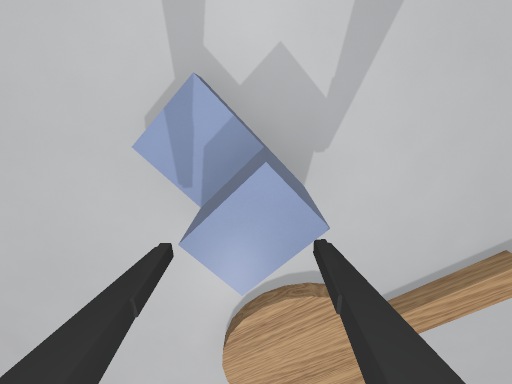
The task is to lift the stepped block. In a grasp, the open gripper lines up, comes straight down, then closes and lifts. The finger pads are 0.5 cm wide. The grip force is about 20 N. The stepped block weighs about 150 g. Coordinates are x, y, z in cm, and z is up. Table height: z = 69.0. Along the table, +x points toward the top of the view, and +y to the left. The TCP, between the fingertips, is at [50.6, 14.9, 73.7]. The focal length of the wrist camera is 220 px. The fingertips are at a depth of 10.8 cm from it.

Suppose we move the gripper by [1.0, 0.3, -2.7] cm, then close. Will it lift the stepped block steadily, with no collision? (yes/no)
no

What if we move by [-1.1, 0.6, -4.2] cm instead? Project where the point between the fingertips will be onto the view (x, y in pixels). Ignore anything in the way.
[238, 226]

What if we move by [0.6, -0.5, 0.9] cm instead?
[251, 248]

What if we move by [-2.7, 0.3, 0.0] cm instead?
[238, 291]
